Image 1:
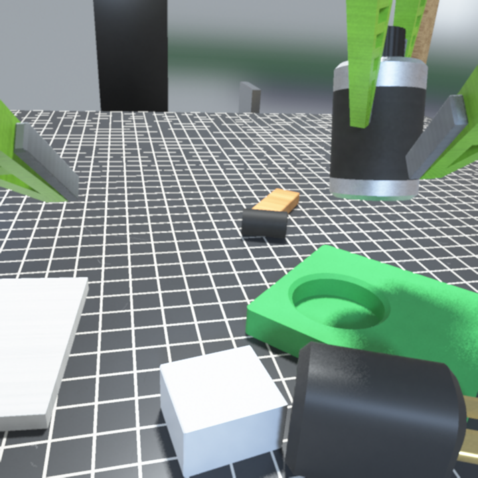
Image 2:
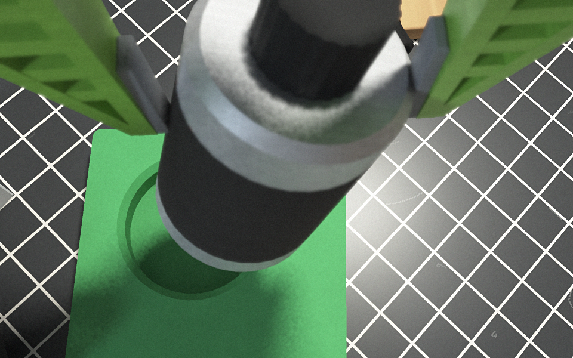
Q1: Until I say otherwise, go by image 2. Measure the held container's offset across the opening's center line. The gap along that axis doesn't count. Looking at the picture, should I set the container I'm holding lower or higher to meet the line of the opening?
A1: higher

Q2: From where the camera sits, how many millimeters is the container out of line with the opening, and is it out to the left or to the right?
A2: 12 mm, to the right

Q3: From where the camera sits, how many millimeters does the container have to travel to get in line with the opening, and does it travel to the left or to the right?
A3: 12 mm, to the left

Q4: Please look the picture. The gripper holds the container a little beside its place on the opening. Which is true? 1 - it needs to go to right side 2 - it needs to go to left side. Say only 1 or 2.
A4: 2

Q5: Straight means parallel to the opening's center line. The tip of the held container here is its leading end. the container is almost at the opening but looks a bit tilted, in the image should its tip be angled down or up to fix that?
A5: its tip should be angled up.

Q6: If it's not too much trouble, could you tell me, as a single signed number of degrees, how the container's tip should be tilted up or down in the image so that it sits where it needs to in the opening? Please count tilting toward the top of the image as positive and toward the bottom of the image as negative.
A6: +10°

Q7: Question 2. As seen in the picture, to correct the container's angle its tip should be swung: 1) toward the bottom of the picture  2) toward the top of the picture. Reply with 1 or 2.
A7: 2

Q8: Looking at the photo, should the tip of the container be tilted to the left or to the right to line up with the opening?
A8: To the right.

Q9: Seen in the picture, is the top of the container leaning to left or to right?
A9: right
